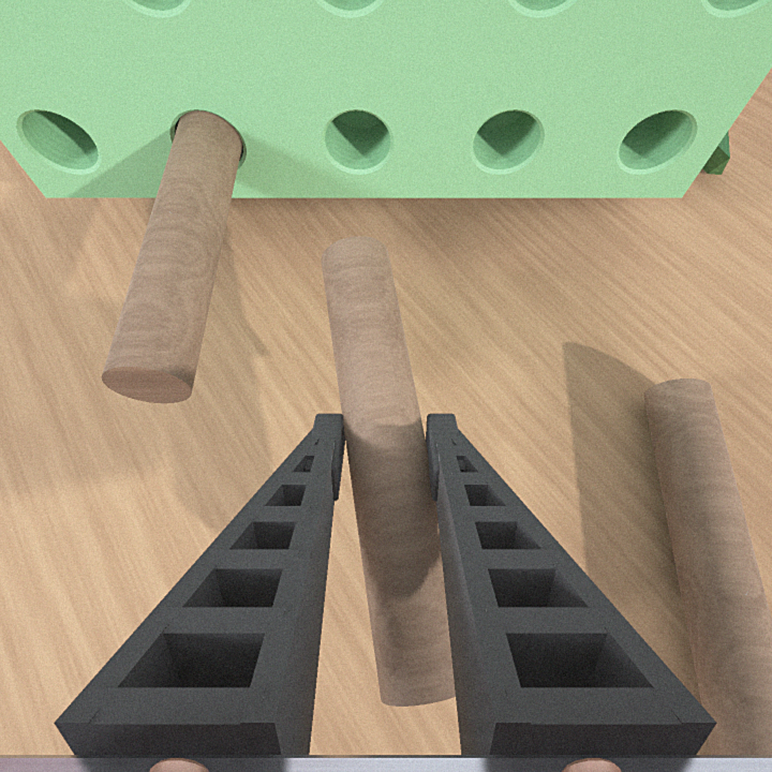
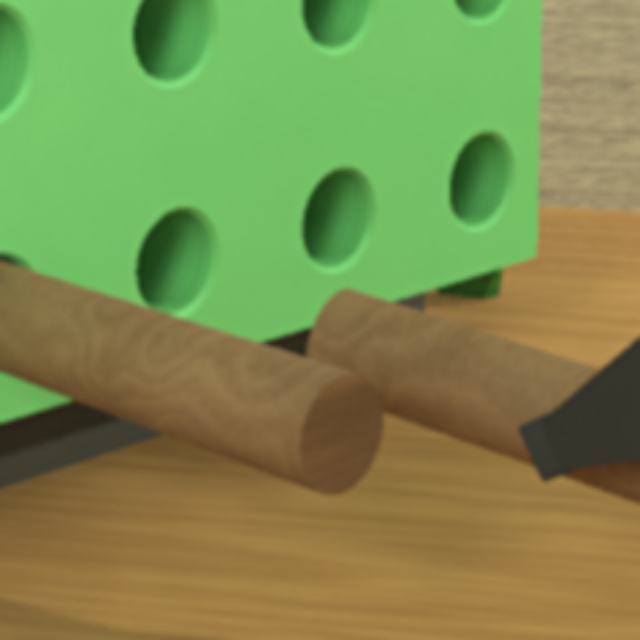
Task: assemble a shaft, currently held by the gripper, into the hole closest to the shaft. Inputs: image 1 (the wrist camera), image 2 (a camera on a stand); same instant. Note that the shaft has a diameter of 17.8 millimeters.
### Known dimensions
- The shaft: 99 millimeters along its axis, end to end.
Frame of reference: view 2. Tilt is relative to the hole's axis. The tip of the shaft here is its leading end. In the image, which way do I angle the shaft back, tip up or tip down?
Tip down
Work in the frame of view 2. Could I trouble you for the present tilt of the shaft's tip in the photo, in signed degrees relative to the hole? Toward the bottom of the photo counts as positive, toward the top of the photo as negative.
-2°
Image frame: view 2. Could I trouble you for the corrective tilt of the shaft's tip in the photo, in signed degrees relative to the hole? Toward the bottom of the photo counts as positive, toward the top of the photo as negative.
+2°
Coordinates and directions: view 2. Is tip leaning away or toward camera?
toward
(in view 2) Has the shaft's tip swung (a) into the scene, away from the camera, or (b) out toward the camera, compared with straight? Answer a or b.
b
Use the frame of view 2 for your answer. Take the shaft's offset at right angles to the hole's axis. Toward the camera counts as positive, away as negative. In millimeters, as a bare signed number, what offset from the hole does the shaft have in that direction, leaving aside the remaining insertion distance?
-2.0
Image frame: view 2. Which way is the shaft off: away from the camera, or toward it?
away
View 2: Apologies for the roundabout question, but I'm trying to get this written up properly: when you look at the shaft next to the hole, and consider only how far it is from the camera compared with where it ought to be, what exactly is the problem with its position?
It's too far from the camera
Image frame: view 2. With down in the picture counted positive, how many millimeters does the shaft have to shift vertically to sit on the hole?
-4.7 mm
